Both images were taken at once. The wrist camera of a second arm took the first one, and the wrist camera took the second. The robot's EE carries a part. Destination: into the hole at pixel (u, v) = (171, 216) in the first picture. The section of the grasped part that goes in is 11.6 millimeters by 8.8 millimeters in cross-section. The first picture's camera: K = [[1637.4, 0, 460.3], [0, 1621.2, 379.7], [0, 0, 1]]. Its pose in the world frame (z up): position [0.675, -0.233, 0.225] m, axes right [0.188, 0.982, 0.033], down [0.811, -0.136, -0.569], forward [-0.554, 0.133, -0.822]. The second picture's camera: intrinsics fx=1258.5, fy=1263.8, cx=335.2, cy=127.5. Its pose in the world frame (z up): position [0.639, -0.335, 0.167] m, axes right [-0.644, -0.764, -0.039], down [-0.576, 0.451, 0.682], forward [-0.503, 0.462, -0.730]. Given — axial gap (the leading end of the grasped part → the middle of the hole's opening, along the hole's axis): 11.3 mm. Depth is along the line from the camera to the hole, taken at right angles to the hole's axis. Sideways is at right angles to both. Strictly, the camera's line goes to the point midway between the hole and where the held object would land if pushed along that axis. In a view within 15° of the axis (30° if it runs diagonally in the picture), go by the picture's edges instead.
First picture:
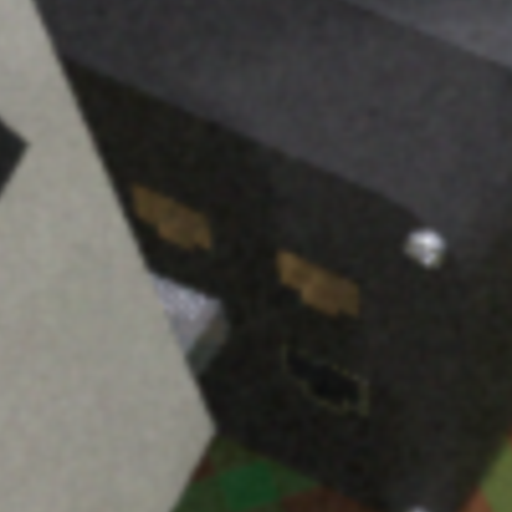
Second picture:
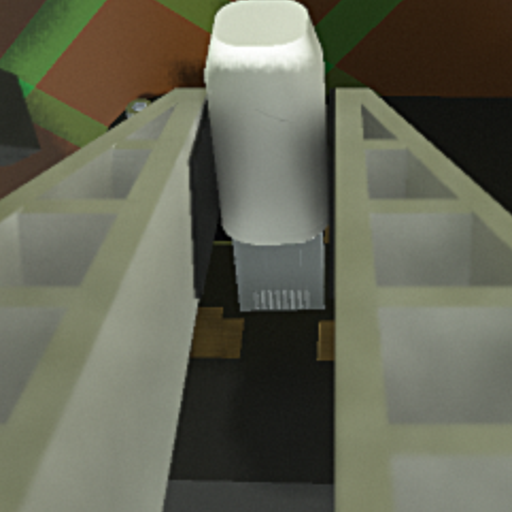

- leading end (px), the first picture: (189, 299)
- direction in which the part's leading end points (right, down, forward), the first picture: [0.46, -0.78, 0.43]
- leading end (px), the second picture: (283, 294)
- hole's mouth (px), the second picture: (359, 341)
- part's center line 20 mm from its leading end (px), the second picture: (274, 183)
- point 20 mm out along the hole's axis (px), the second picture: (358, 249)
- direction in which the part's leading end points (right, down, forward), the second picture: [0.04, 0.80, 0.60]
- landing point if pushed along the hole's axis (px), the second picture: (286, 344)
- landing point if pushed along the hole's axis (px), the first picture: (236, 242)
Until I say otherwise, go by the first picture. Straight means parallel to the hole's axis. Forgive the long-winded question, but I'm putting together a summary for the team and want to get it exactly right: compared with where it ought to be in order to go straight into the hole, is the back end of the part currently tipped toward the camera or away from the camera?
Away
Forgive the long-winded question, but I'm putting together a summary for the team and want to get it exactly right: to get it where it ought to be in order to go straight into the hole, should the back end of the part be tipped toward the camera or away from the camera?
Toward
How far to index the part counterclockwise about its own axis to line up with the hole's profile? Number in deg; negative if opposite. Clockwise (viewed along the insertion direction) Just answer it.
-2.2
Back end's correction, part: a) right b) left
b
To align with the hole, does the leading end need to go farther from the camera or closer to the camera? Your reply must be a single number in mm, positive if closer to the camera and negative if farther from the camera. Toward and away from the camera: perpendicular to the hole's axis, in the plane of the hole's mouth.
-5.9
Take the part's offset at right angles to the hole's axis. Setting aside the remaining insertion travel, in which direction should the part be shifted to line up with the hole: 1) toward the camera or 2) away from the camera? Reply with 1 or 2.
2
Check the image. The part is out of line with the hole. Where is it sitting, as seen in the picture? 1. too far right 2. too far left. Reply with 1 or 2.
1
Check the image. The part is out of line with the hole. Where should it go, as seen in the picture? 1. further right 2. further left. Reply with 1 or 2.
2
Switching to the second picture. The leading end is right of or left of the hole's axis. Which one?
left
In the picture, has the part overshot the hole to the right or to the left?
It has overshot to the left.
